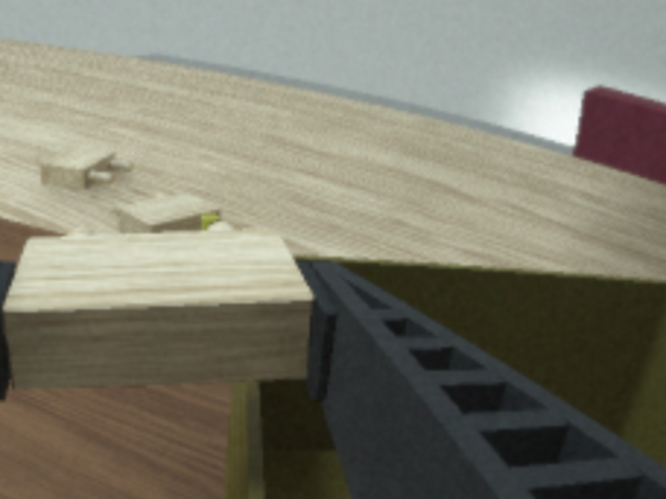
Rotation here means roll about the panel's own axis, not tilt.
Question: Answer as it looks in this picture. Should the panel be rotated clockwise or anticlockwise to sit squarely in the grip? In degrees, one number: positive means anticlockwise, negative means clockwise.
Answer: -3

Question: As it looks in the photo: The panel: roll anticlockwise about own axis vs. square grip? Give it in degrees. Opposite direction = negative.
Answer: 3

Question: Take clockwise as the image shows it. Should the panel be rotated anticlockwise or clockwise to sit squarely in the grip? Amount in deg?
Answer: 3° clockwise
